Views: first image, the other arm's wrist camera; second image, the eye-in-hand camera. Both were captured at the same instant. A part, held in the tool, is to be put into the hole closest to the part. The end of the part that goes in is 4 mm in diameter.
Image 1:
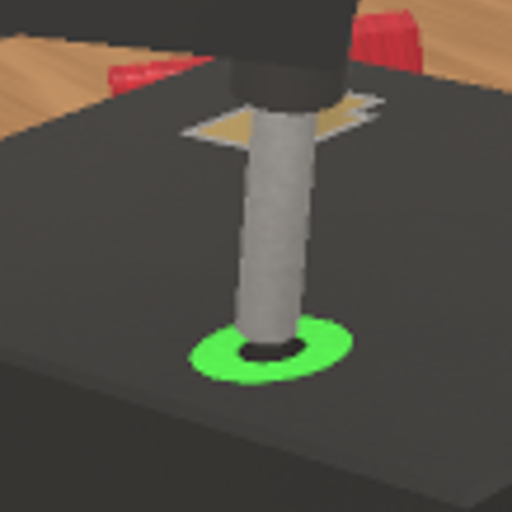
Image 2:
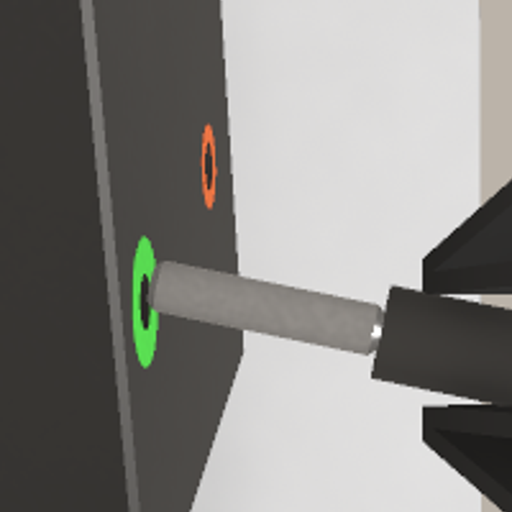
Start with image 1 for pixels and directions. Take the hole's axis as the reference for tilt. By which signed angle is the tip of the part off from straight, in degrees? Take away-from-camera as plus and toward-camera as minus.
+10°
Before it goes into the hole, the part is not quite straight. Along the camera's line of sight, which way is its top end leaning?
Toward the camera
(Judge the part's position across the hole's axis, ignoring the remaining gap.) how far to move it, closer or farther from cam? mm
closer, 1.4 mm
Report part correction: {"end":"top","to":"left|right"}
{"end":"top","to":"left"}
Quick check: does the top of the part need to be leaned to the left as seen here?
Yes.
